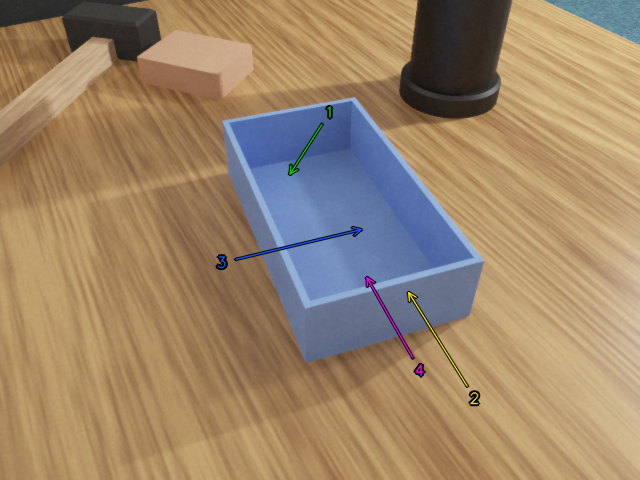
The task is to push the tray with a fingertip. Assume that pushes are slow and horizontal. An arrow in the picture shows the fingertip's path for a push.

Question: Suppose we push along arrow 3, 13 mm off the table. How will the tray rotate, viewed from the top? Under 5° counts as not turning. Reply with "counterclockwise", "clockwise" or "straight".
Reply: counterclockwise
